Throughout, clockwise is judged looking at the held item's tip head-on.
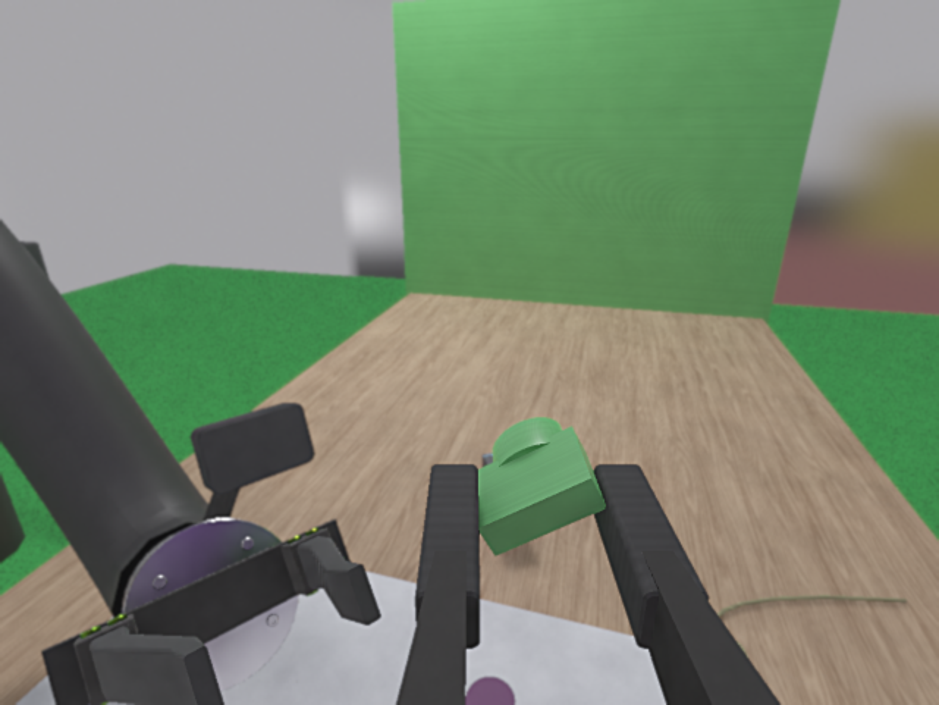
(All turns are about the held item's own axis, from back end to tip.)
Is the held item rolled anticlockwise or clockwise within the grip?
clockwise
